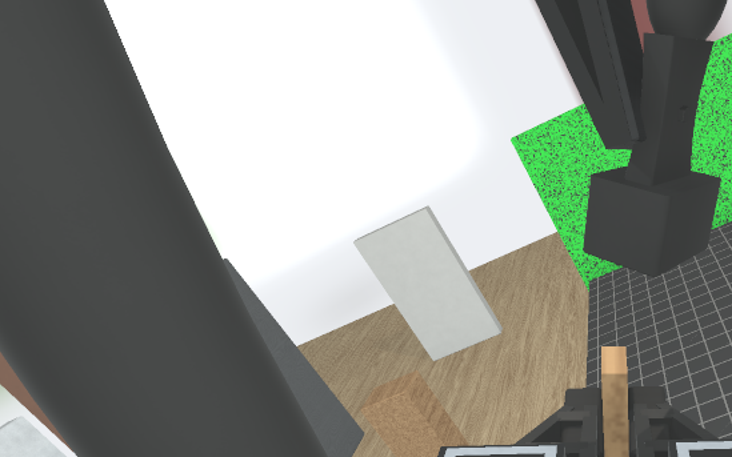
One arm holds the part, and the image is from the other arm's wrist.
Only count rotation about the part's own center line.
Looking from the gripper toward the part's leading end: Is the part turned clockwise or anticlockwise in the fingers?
clockwise

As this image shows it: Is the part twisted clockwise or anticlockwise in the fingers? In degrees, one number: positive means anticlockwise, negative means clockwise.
-19.0

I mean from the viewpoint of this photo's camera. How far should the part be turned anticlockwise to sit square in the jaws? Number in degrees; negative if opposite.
19.0

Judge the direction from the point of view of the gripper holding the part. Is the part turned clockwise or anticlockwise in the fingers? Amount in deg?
clockwise, 19.0 degrees
